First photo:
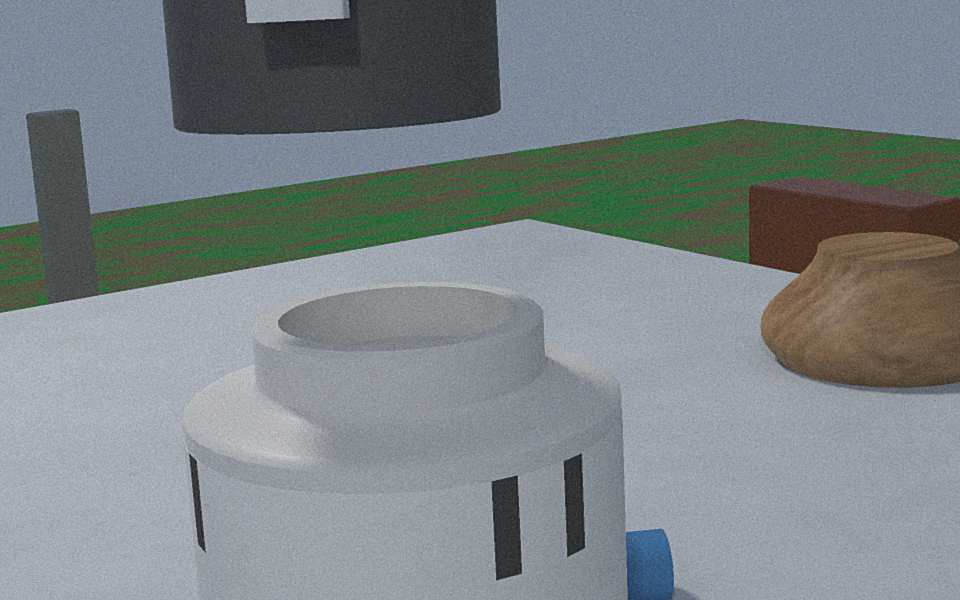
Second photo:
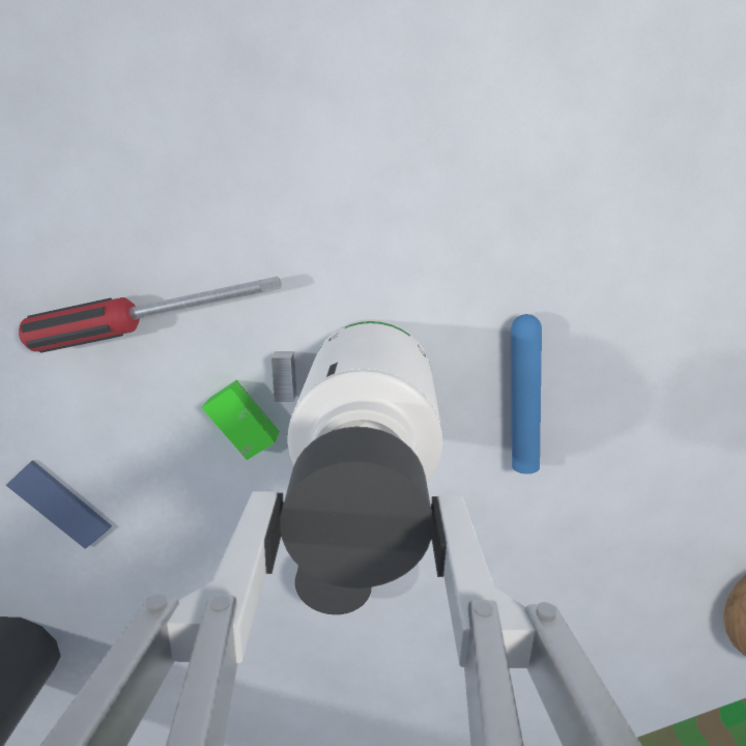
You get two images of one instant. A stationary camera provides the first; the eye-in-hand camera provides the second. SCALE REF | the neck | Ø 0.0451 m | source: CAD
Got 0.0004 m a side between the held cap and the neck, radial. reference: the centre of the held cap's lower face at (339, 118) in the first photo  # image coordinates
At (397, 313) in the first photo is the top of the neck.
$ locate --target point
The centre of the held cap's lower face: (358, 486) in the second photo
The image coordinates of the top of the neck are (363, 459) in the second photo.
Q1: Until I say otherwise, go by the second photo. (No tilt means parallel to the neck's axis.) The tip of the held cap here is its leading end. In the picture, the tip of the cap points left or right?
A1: left
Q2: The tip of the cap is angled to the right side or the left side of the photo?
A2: It is angled to the left side.
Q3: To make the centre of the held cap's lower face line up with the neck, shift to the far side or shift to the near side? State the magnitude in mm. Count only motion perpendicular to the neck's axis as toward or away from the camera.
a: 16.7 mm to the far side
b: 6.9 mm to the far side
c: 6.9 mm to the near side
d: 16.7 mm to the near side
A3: b
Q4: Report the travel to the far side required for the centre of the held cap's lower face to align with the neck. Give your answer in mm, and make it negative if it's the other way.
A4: +6.9
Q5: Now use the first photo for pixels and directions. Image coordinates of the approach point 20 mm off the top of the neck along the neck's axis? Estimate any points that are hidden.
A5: (389, 185)
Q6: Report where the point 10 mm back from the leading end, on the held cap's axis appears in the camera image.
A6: (334, 51)
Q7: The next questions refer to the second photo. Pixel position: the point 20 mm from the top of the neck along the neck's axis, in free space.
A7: (360, 486)
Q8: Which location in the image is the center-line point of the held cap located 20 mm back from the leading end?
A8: (356, 521)
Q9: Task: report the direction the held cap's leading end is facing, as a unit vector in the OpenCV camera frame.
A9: [0.00, -0.37, 0.93]
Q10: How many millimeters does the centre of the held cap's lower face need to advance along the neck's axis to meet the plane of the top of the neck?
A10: 30.6 mm
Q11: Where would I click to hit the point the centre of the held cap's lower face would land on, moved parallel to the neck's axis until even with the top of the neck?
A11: (363, 444)
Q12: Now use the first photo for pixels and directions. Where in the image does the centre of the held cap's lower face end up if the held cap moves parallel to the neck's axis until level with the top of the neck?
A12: (353, 315)
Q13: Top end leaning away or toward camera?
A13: away
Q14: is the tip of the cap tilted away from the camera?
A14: no
